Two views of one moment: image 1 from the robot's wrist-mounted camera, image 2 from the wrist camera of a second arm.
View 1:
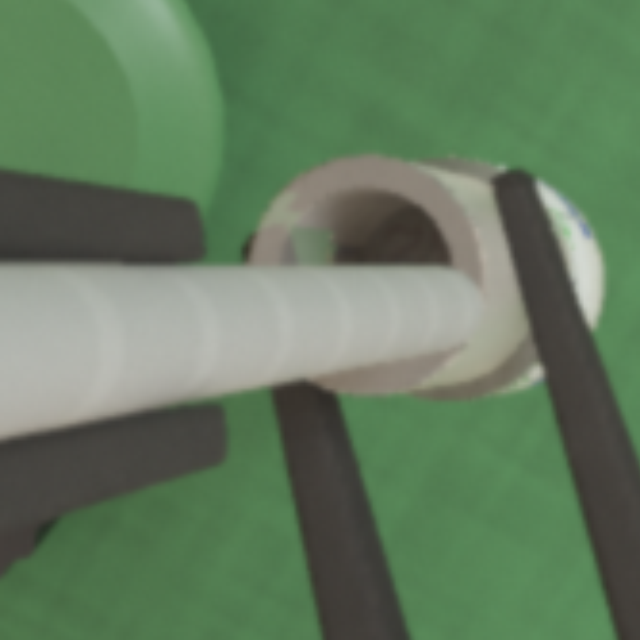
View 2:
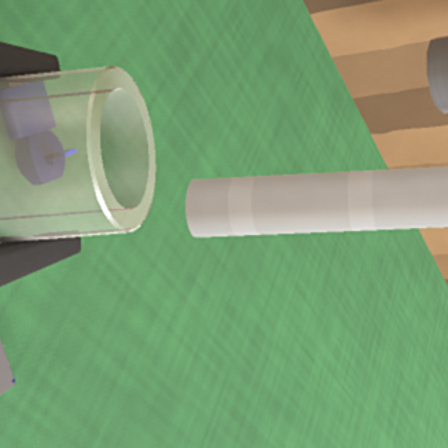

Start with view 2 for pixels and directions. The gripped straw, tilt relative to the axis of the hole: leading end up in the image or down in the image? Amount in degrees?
2° up
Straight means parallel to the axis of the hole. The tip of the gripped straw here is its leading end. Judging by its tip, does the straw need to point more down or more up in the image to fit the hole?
down
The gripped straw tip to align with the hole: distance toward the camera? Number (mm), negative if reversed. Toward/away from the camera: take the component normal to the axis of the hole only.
-5.3
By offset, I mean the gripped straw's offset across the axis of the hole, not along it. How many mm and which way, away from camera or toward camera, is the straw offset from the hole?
5.3 mm toward the camera.
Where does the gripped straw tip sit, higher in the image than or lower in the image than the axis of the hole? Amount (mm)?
9.4 mm lower
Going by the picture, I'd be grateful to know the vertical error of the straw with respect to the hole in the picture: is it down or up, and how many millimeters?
Down, 9.4 mm
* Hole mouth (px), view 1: (366, 275)
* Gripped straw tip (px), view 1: (440, 308)
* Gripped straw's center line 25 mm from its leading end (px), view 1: (384, 313)
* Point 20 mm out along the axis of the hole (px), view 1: (309, 272)
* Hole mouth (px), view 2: (126, 148)
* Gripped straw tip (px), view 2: (195, 208)
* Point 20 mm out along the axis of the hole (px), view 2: (258, 136)
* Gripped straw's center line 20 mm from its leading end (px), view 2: (337, 201)
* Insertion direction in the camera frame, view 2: [-0.99, 0.09, 0.11]
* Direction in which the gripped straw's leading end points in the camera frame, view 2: [-0.99, 0.05, 0.13]
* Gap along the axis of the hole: 11.4 mm
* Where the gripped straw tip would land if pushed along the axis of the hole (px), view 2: (117, 214)
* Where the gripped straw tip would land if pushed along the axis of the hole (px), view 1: (466, 308)
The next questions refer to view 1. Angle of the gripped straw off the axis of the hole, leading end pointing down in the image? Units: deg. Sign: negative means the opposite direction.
-1
